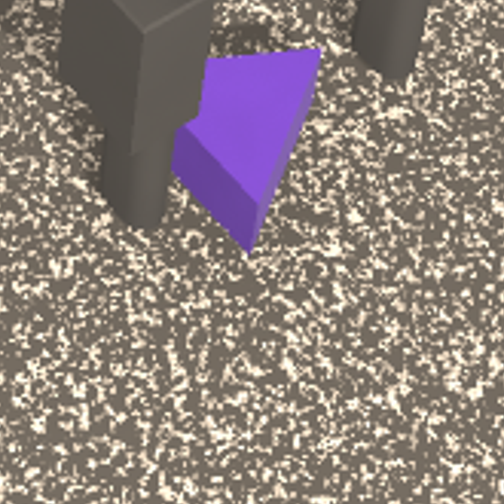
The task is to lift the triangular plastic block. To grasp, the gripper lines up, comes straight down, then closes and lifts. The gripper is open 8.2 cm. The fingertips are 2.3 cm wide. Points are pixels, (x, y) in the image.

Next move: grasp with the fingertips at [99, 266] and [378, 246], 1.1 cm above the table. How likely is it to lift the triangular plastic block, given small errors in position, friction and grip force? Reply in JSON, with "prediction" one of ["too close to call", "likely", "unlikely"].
{"prediction": "too close to call"}
